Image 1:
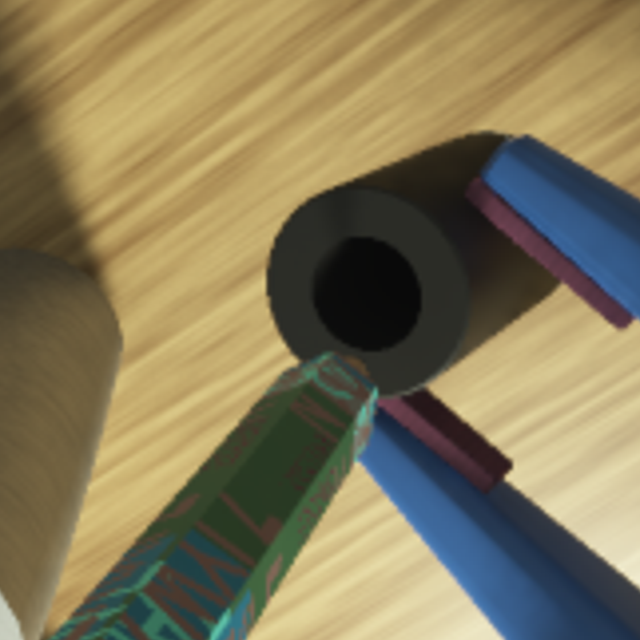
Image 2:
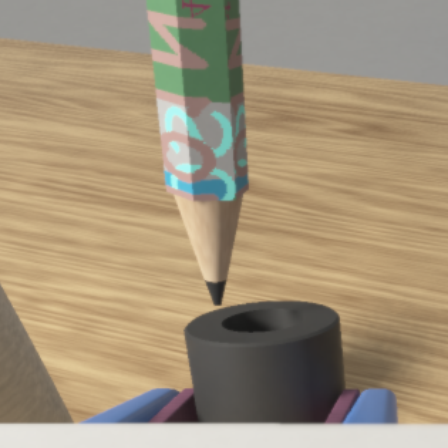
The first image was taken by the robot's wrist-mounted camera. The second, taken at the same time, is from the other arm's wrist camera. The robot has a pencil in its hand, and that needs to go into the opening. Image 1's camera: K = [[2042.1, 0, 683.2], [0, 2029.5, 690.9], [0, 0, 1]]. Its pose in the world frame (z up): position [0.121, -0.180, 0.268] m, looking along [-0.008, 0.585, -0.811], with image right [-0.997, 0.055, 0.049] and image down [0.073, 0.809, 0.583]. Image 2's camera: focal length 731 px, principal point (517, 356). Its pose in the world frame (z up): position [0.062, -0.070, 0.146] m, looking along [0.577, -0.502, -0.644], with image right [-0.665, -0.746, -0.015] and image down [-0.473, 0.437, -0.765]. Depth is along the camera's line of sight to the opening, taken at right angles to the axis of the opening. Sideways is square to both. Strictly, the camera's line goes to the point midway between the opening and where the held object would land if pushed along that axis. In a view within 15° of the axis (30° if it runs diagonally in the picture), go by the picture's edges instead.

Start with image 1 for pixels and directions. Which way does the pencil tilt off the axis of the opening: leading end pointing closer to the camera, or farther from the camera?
farther
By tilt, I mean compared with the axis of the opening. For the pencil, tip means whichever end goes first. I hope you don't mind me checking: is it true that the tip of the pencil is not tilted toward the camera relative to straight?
Yes
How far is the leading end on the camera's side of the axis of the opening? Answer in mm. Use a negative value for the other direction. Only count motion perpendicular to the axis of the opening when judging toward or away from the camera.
-3.0
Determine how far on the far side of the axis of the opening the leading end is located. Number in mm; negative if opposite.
3.0
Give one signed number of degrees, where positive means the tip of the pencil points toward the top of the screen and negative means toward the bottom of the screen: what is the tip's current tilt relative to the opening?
5
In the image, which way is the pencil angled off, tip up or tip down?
Tip up
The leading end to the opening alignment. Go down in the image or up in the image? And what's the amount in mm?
up, 5.2 mm
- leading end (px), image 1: (358, 362)
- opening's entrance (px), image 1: (366, 294)
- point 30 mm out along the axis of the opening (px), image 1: (241, 364)
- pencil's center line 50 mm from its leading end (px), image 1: (244, 517)
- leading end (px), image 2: (217, 304)
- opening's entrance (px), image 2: (263, 319)
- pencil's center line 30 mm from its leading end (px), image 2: (199, 69)
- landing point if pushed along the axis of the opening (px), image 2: (221, 328)
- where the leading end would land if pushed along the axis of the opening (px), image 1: (370, 355)
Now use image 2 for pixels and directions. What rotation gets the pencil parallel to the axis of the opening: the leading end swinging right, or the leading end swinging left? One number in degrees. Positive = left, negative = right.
-3
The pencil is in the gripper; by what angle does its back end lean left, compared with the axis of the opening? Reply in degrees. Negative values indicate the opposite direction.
-3
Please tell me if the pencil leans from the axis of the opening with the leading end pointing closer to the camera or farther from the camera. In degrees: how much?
farther, 10 degrees
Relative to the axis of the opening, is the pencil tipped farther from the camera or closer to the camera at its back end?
closer
